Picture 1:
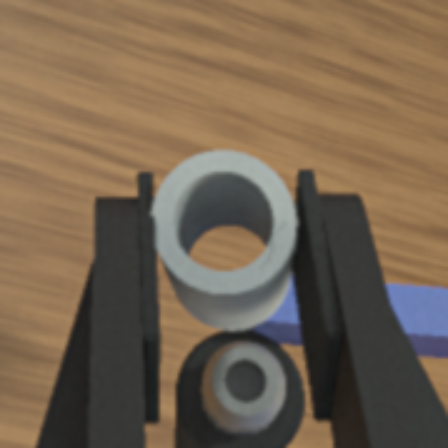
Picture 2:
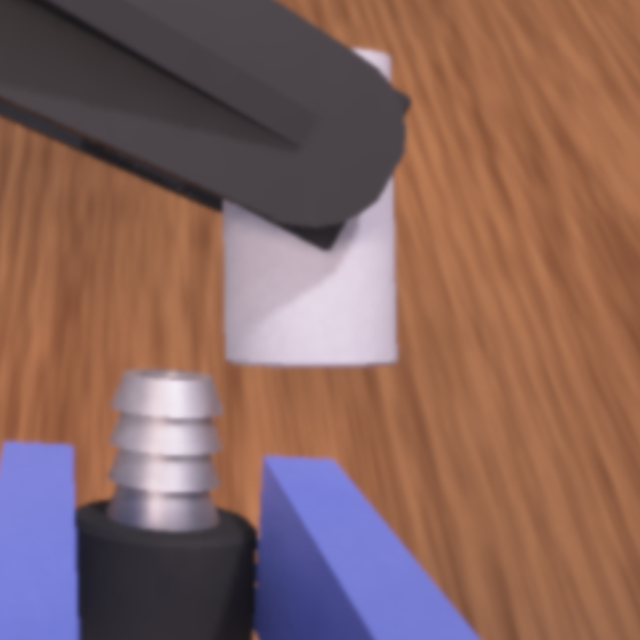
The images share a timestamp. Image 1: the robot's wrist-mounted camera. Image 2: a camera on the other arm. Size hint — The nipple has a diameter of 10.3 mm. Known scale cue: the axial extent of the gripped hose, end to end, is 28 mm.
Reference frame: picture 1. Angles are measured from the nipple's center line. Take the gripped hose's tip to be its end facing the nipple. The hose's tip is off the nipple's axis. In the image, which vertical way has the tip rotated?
Up
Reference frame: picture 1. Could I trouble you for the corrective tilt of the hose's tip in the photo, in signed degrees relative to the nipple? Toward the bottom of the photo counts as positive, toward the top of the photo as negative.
+2°
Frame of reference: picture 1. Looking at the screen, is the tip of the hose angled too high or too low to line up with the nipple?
Too high
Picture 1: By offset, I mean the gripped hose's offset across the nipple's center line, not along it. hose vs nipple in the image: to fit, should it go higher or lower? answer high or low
low
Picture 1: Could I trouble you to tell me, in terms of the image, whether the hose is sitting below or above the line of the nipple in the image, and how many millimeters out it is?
Above, 13.4 mm
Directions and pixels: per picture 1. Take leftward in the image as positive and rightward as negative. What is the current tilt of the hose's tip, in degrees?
-4°
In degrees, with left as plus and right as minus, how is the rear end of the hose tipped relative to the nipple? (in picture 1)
+4°
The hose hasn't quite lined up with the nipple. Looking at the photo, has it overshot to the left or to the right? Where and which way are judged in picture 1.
It has overshot to the left.
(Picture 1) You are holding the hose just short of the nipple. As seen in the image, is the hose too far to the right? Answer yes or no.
No
